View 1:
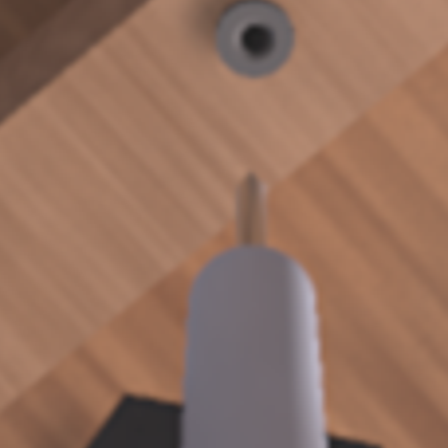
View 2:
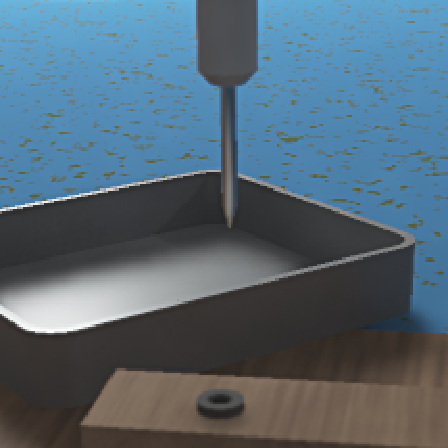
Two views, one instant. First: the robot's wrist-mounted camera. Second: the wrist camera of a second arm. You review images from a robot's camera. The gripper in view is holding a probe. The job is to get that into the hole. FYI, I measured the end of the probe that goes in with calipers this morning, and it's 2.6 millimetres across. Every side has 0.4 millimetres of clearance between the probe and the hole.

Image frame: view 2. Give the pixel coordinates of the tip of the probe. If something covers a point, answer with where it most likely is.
(229, 228)
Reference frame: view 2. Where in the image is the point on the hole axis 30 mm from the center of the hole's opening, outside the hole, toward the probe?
(217, 229)
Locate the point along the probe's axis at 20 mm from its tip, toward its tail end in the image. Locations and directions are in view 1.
(251, 274)
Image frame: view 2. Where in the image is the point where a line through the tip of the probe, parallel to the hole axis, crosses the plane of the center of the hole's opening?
(232, 396)
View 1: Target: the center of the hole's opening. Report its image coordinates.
(254, 40)
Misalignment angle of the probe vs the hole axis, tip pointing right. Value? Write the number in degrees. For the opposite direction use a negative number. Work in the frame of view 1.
0
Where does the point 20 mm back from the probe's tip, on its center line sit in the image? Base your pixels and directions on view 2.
(228, 102)
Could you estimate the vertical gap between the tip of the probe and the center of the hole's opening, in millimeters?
30
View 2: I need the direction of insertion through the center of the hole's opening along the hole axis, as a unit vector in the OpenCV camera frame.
[0.03, 0.89, 0.45]
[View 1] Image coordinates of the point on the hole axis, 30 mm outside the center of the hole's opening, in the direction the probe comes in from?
(256, 150)
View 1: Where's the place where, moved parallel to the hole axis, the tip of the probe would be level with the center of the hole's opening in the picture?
(249, 60)
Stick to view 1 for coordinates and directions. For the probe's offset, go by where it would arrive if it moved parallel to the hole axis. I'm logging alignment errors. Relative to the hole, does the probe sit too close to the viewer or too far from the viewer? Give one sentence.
It sits too far from the viewer.
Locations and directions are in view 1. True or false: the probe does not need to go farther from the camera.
True
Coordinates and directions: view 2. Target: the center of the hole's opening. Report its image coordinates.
(220, 399)
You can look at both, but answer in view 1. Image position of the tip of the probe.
(250, 173)
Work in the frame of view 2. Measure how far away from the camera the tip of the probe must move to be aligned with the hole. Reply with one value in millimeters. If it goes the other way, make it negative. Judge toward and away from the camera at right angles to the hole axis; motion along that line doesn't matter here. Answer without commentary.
-1
